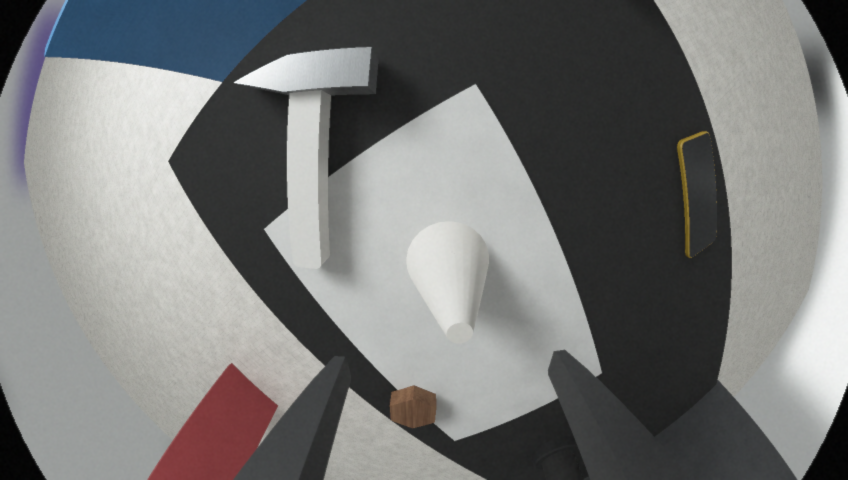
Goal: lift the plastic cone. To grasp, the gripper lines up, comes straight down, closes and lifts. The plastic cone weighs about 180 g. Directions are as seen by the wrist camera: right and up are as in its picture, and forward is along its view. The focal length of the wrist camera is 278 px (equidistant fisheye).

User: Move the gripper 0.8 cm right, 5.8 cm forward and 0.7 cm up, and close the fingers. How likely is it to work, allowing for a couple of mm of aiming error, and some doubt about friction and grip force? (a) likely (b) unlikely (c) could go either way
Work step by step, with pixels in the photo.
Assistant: Open fingertips: [382, 320] and [526, 316]
Their height above the table: 8.2 cm
Way in: clear.
The fingers overlap it by 2.4 cm from their tips.
Width at the pads: 2.8 cm
Once gripped, the pads press on it about 20° from head-on.
Weight: about 180 g
Center of mass: [450, 277], 0.6 cm horizontally from the middle of where it's gripped
The pads can hold that.
Answer: a

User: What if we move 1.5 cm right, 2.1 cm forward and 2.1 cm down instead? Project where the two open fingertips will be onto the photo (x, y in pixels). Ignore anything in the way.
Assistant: [386, 384] and [553, 375]

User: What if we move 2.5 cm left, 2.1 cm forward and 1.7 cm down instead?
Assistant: [318, 373] and [488, 378]

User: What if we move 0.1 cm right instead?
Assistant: [351, 367] and [553, 360]

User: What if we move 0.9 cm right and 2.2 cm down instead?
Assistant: [370, 407] and [559, 396]
